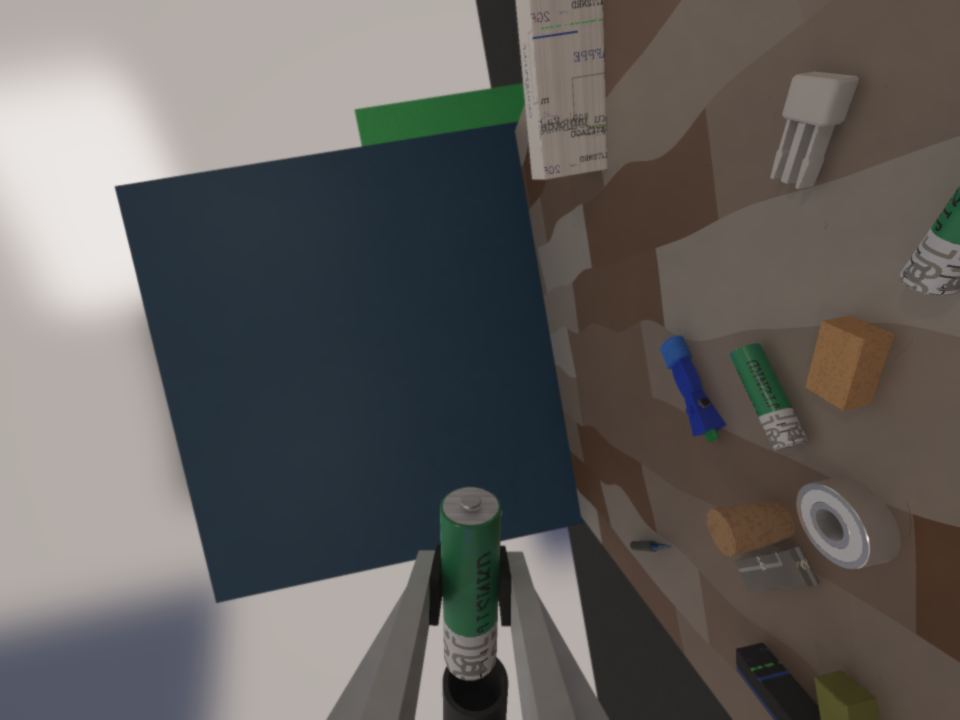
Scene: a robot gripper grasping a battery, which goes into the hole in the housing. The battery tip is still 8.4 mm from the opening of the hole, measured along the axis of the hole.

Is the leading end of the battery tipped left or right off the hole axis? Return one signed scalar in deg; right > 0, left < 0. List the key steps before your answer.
Leading end at (470, 654)
50 mm back along its center line: (470, 505)
If it were straight, that would be at (472, 505)
The difference has a component of 1.8 px left
At about 4.33 px/mm, that's 1.8 / 4.33 = 0.4 mm
Its tail end leans asin(0.4 / 50) = 0° that way
Final answer: 0

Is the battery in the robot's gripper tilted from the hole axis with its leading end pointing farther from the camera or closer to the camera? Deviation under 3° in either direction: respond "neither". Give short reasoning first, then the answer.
If it were straight, the battery would be seen about 35° from end-on
It's seen about 35° from end-on
Its tail end leans 35 - 35 = 0°
Final answer: neither

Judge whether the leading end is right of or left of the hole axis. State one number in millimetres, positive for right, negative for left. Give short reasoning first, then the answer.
Leading end at (470, 654), hole at (475, 680)
Gap along the axis ≈ 8.4 mm
Pushed straight in, it lands at (470, 675)
Its miss has a component of 5.4 px left
Scale that way ≈ 3.6 px/mm
Offset = 5.4 / 3.6 = 1.5 mm
Final answer: -1.5

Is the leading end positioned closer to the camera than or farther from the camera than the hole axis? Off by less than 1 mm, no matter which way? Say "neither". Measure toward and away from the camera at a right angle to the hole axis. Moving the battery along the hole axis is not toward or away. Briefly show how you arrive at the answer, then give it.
Leading end at (470, 654), hole at (475, 680)
Gap along the axis ≈ 8.4 mm
Pushed straight in, it lands at (470, 675)
Its miss has a component of 5.4 px farther from the camera
Scale that way ≈ 3.74 px/mm
Offset = 5.4 / 3.74 = 1.4 mm
Final answer: farther
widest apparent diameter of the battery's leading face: 52 px
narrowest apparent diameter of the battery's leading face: 52 px
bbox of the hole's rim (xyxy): [447, 653, 503, 711]
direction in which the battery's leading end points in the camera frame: [0.00, 0.93, 0.36]
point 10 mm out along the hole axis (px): (475, 655)
